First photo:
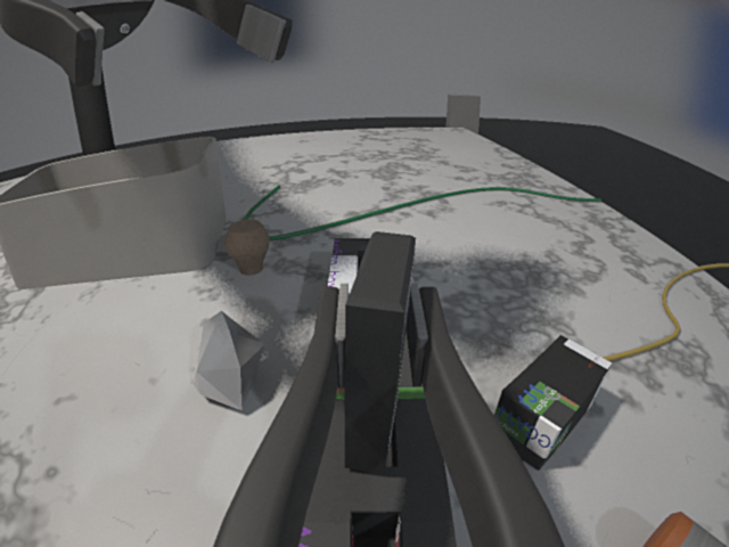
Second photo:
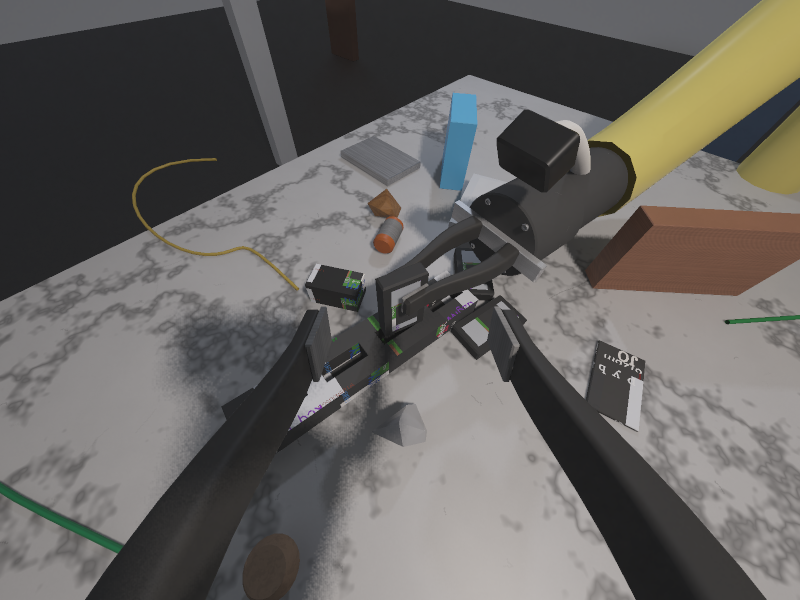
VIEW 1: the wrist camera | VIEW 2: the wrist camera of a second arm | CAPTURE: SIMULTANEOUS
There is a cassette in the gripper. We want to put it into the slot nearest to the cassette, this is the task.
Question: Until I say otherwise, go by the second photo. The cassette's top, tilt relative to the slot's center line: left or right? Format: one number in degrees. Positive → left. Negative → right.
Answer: 1

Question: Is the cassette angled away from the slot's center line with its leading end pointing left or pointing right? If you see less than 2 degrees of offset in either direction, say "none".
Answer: none

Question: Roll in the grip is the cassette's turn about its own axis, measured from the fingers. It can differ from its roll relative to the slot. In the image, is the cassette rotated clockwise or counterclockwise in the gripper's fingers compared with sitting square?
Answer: clockwise

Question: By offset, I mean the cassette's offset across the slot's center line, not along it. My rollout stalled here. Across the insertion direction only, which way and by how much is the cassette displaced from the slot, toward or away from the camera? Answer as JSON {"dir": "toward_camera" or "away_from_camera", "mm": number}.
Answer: {"dir": "away_from_camera", "mm": 2.2}

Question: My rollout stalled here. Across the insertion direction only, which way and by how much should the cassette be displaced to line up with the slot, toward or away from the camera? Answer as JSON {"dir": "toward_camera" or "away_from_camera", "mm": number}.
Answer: {"dir": "toward_camera", "mm": 2.2}

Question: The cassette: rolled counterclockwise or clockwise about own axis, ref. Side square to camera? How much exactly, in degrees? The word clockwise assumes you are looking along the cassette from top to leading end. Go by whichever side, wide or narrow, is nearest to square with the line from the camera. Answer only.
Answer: Counterclockwise, 28 degrees

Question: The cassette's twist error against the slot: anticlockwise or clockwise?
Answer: The twist error is clockwise.

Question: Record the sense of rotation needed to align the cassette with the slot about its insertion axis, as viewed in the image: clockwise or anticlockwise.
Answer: anticlockwise

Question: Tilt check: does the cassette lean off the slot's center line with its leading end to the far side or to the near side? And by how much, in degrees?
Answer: Near side, 1 degree
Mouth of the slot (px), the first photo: [373, 421]
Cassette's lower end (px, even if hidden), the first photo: [373, 430]
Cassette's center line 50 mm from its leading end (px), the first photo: [384, 289]
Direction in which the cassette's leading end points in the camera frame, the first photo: [-0.03, 0.86, 0.51]
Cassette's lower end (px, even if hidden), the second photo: [401, 324]
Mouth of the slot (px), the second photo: [397, 326]
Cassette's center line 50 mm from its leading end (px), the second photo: [402, 282]
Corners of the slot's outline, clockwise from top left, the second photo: [374, 332], [409, 310], [419, 321], [384, 344]
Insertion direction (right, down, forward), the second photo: [-0.03, 0.57, 0.82]
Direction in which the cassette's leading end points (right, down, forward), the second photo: [-0.01, 0.59, 0.81]
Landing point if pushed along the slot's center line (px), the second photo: [401, 324]
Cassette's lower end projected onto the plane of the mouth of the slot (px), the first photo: [373, 431]

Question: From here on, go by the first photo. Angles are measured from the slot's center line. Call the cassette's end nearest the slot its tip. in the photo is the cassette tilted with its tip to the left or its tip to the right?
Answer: left

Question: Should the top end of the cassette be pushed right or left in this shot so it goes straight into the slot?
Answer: Left.
